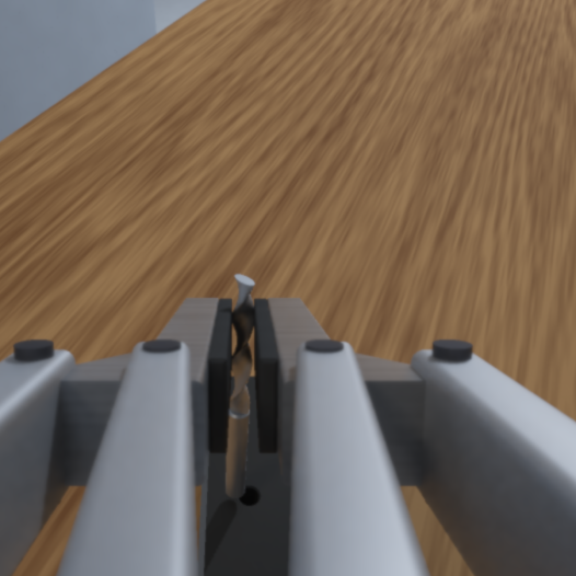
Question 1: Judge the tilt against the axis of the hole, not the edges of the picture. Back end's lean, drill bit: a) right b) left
a

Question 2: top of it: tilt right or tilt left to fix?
left

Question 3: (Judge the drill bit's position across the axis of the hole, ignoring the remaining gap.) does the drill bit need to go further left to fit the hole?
no

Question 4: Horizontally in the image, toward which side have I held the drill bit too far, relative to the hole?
The left.

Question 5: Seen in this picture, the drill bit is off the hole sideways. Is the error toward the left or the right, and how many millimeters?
Toward the left, 3.1 mm

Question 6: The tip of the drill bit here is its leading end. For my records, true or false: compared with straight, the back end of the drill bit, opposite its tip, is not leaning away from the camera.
False

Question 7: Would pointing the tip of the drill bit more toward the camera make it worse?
Yes
